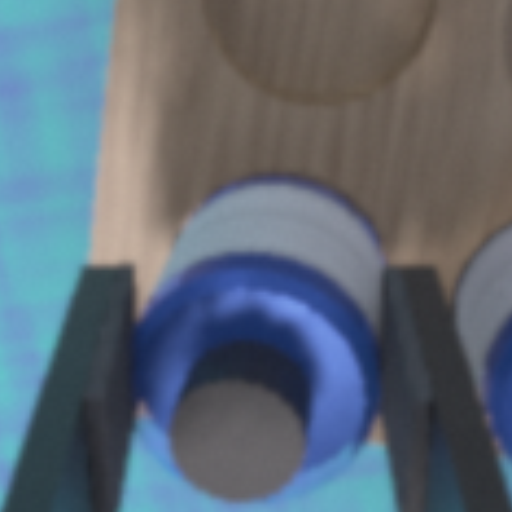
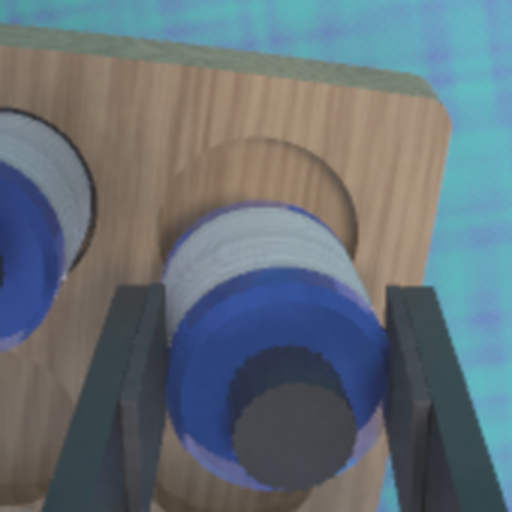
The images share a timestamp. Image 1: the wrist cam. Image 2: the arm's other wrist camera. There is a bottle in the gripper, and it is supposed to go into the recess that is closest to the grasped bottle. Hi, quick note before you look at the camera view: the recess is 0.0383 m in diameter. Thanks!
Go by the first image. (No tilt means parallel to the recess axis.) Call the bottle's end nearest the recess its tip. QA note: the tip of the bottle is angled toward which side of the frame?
Right
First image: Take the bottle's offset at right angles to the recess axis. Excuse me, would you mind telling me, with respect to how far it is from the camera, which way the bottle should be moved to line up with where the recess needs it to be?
Farther from the camera
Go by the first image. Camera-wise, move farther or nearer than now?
Farther
